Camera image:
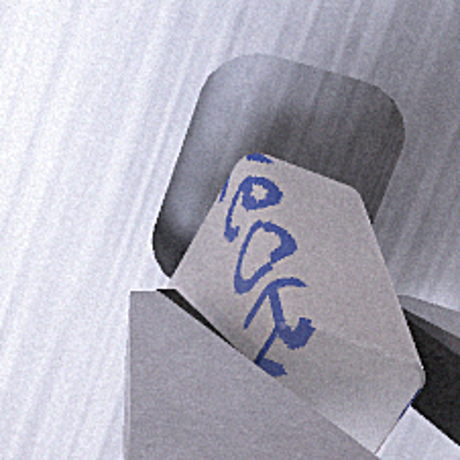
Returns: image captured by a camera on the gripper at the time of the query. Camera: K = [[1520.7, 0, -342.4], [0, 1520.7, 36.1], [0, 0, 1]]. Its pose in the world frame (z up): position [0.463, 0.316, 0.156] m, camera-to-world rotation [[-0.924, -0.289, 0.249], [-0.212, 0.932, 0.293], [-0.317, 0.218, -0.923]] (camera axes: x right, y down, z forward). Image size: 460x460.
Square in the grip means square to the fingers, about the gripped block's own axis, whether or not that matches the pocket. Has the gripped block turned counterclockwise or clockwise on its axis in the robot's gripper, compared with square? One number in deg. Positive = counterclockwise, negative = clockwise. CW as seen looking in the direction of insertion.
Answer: -16
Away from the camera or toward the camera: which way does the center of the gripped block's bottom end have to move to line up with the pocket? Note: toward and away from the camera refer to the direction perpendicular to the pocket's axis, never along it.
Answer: toward
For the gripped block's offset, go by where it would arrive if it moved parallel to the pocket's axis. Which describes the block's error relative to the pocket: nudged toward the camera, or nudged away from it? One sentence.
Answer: It's nudged away from the camera.
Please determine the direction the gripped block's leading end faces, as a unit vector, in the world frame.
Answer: [0.12, -0.16, -0.98]
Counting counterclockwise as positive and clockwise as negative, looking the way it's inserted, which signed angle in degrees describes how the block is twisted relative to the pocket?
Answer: -7°
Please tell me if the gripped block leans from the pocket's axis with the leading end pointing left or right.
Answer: left
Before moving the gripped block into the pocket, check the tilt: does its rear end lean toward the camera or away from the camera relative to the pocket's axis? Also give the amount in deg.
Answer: 12° away
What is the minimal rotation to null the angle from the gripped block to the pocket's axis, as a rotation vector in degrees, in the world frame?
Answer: [9, 7, 0]
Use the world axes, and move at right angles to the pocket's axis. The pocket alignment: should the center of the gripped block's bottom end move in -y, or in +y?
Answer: -y
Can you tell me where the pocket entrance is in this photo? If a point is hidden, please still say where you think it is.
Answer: (274, 189)
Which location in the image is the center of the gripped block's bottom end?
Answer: (260, 247)
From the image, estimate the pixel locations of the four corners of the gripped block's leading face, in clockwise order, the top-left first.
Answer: (247, 149), (364, 193), (273, 339), (163, 297)
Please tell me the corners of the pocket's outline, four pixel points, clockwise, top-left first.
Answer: (218, 39), (422, 97), (329, 336), (137, 273)
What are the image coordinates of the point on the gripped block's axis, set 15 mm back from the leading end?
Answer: (280, 333)
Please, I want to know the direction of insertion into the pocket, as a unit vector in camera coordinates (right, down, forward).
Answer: [0.32, -0.22, 0.92]
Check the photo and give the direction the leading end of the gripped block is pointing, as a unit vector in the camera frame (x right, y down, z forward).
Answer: [0.23, -0.40, 0.89]
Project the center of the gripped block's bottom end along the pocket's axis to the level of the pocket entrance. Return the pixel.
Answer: (259, 236)
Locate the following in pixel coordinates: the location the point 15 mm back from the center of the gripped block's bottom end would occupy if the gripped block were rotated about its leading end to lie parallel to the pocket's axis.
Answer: (269, 304)
